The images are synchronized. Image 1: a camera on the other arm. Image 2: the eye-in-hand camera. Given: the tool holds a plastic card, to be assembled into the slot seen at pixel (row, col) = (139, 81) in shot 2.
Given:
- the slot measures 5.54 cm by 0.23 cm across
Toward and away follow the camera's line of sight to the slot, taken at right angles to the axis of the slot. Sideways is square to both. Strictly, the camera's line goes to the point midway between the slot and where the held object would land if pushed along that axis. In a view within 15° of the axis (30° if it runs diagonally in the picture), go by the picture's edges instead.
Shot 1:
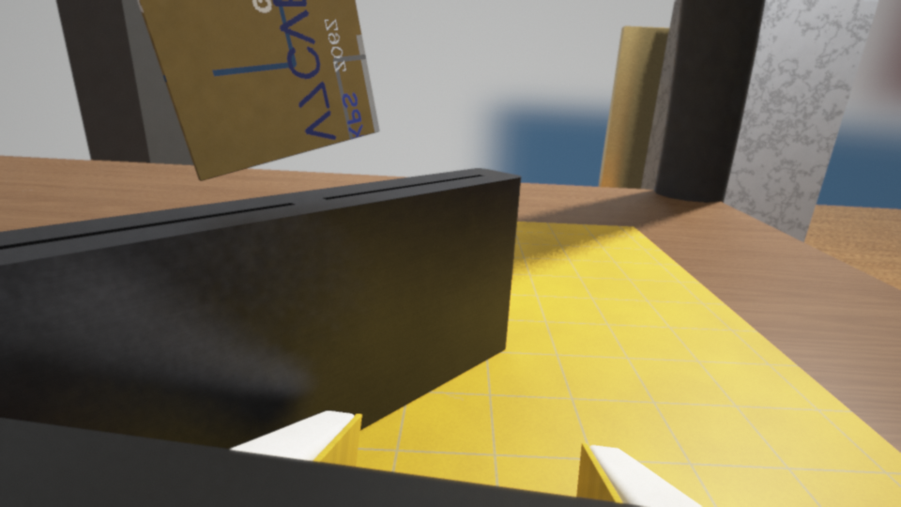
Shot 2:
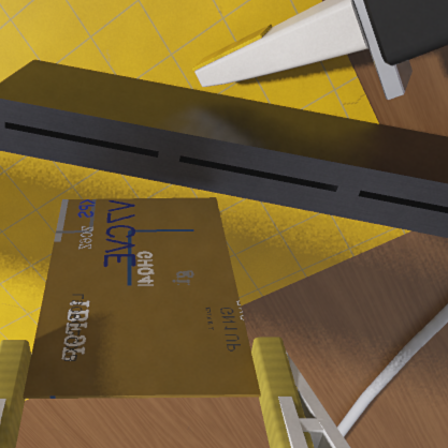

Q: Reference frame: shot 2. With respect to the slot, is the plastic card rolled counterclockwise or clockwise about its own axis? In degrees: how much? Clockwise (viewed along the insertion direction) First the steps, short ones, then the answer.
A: Across its tip, its midline runs from (66, 200) to (212, 198)
Matched to the slot, that would run from (66, 190) to (210, 207)
So it's rolled about 9° counterclockwise
Answer: counterclockwise, 9 deg

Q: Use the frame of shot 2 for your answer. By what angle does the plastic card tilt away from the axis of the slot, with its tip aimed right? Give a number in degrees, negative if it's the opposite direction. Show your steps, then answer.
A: Tip at (139, 199)
50 mm back along its center line: (140, 292)
If it were straight, that would be at (115, 275)
The difference has a component of 30.6 px right
At about 3.59 px/mm, that's 30.6 / 3.59 = 8.5 mm
Its back end leans asin(8.5 / 50) = 10° that way, so its tip points left
Answer: -10

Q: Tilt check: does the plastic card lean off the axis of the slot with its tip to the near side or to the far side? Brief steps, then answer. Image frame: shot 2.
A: Tip at (139, 199)
50 mm back along its center line: (140, 292)
If it were straight, that would be at (115, 275)
The difference has a component of 6.7 px to the far side
At about 2.99 px/mm, that's 6.7 / 2.99 = 2.2 mm
Its back end leans asin(2.2 / 50) = 3° that way, so its tip points to the near side
Answer: near side

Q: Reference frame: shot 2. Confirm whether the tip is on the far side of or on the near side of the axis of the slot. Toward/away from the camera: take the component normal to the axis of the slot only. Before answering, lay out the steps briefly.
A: Shot 2: tip at (139, 199), slot at (81, 139)
Shot 1: tip at (304, 152), slot at (414, 185)
Let g be the gap along the axis, d the offset away from shot 2's camera, and s the offset to the right in shot 2
s ≈ 27.3 mm
In shot 2 it looks 4.9 mm out along the axis: 0.39 g + 0.91 d - 0.17 s = 4.9
In shot 1 it looks 7.4 mm out along the axis: 0.98 g + 0.18 d - 0.08 s = 7.4
Solving: g = 8.5 mm, d = 6.8 mm
Answer: far side
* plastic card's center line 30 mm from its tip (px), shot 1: (270, 19)
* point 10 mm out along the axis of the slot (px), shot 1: (415, 147)
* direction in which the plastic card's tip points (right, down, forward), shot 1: [0.13, 0.91, 0.38]
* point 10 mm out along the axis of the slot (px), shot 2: (74, 149)
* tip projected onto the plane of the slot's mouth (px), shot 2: (142, 189)
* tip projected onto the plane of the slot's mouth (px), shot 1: (306, 186)

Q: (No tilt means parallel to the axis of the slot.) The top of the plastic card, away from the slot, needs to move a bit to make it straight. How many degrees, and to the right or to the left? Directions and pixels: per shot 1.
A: 10° to the right

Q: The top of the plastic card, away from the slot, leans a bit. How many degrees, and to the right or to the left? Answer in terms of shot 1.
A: 10° to the left
